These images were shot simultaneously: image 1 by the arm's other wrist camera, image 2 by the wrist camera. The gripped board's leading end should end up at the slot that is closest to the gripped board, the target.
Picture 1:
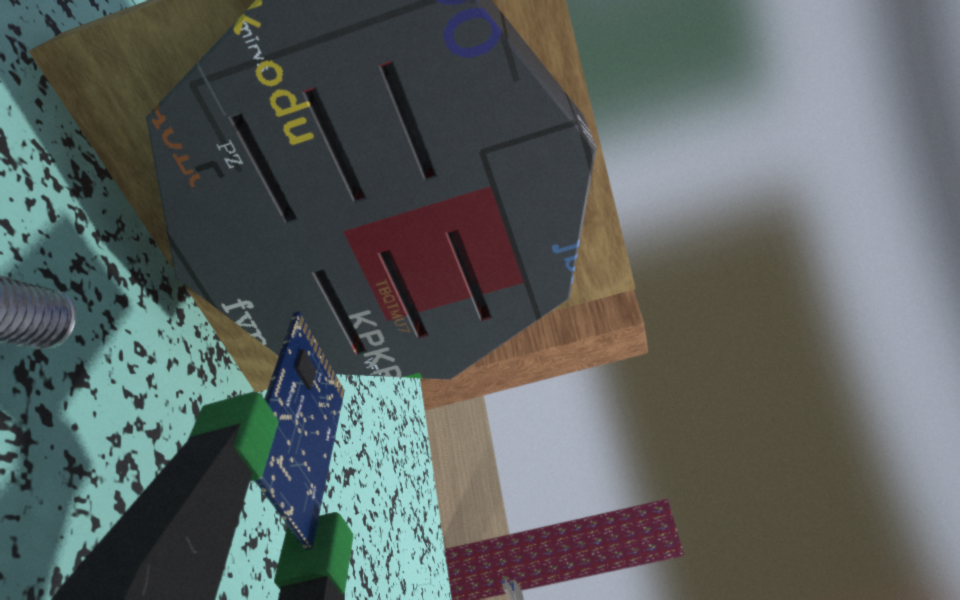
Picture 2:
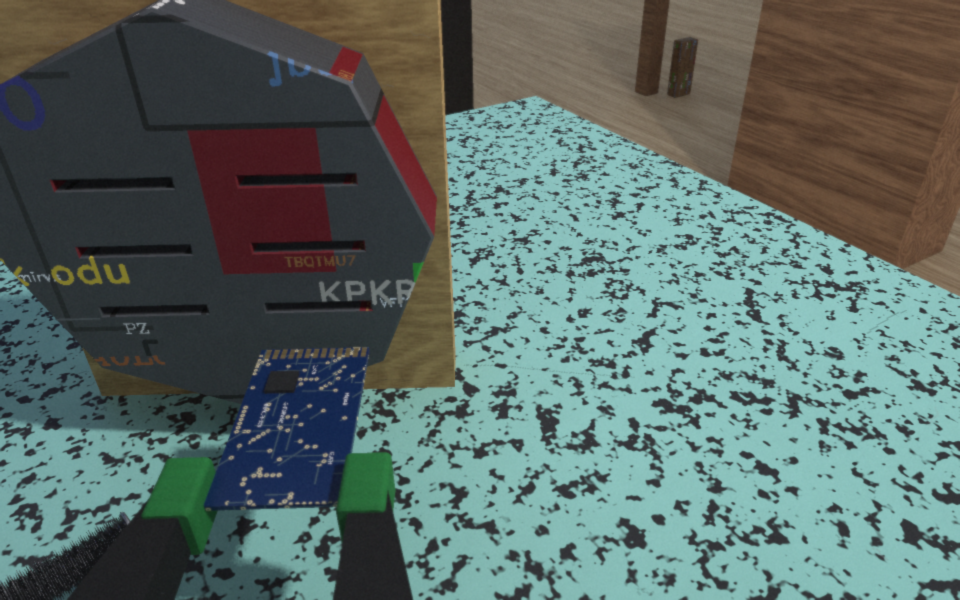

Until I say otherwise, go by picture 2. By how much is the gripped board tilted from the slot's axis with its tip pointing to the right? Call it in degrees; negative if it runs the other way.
0
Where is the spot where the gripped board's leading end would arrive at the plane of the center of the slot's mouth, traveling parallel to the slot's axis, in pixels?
(324, 319)
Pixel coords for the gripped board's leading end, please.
(316, 350)
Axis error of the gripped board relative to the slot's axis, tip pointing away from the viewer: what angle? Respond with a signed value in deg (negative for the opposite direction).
0
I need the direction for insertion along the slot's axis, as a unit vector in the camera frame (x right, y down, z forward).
[-0.02, -0.56, 0.83]
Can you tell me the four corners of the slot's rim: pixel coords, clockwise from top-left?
(264, 303), (370, 301), (371, 309), (266, 312)
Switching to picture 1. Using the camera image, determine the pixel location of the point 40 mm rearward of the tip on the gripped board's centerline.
(288, 471)
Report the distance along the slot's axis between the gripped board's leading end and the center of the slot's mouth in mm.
14 mm
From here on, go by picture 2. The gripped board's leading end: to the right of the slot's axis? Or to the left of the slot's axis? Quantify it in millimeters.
Right, 3 mm
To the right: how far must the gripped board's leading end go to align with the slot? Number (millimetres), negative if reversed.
-3
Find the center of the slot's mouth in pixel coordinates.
(318, 306)
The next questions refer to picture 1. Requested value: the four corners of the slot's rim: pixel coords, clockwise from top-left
(313, 273), (322, 270), (365, 351), (356, 354)
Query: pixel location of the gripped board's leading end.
(320, 352)
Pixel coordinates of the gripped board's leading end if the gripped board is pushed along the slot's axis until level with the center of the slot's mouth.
(328, 321)
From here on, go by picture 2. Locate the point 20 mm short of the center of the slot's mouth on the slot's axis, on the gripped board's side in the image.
(304, 353)
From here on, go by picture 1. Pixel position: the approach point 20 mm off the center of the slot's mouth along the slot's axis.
(329, 360)
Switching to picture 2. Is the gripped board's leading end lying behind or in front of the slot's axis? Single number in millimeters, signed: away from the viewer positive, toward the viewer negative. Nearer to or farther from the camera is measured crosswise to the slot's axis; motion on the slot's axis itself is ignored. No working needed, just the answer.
3
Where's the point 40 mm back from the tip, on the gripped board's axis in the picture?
(283, 469)
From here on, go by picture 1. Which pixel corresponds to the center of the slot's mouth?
(340, 313)
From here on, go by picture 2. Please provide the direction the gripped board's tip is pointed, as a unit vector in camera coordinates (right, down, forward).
[-0.02, -0.56, 0.83]
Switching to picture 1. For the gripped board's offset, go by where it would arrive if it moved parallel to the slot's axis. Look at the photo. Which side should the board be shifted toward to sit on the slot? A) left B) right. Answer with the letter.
B
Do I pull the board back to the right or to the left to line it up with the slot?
right
